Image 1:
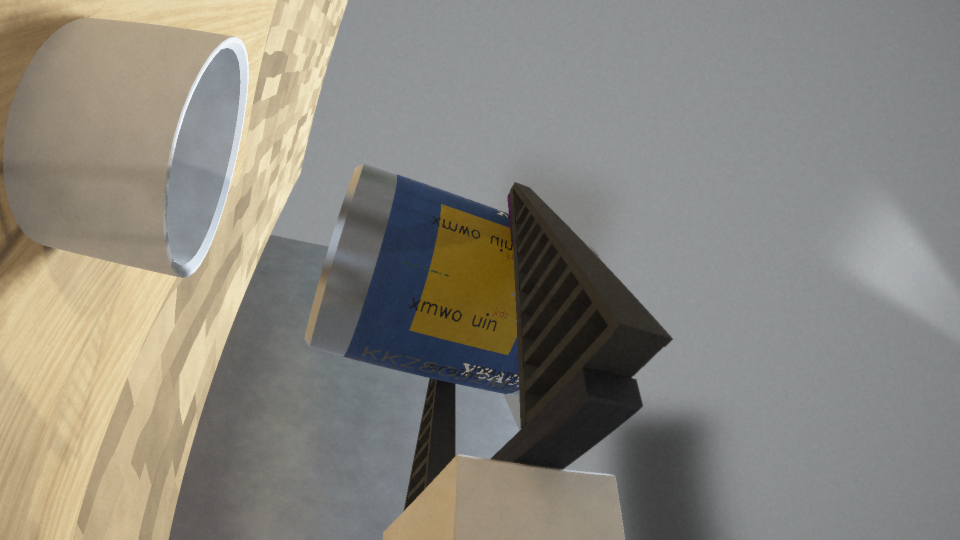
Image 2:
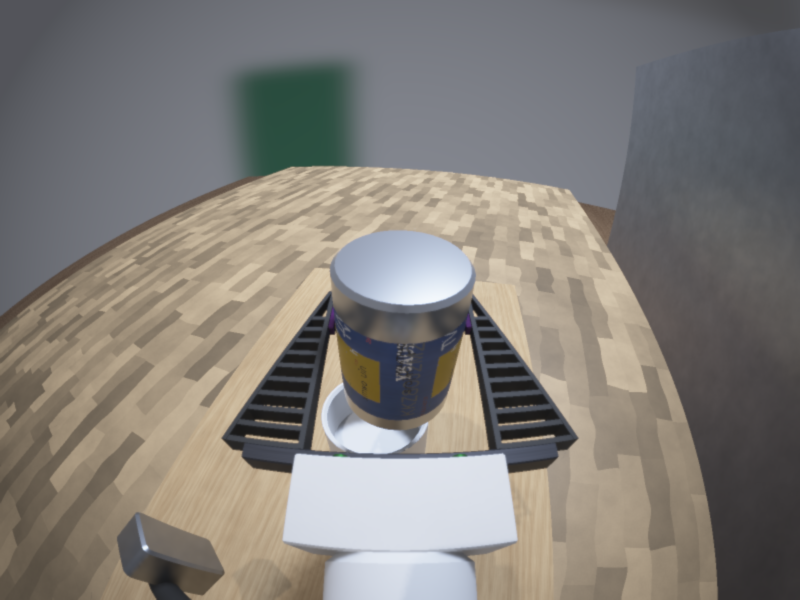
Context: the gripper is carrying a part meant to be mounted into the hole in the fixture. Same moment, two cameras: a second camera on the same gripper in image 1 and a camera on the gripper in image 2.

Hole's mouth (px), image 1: [211, 157]

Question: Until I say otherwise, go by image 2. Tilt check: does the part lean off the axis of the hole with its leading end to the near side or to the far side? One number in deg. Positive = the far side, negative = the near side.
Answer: 6
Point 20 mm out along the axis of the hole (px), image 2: [373, 392]
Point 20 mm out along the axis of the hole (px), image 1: [272, 170]
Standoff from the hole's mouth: 0.0422 m
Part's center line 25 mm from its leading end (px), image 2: [397, 357]

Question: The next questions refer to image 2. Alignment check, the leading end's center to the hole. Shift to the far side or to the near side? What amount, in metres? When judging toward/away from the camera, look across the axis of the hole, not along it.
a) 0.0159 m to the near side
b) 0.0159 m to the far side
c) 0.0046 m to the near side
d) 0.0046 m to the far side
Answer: b

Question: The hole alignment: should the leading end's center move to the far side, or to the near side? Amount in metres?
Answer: 0.0159 m to the far side
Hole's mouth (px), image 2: [374, 411]
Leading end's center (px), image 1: [328, 252]
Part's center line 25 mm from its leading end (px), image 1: [406, 276]
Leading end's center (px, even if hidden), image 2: [395, 387]
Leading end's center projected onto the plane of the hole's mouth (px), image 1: [195, 225]
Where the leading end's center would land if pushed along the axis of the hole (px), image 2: [396, 429]

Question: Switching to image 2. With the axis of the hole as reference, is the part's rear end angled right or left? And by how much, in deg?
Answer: 2° right

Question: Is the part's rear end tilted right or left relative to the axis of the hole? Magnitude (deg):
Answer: 2° right
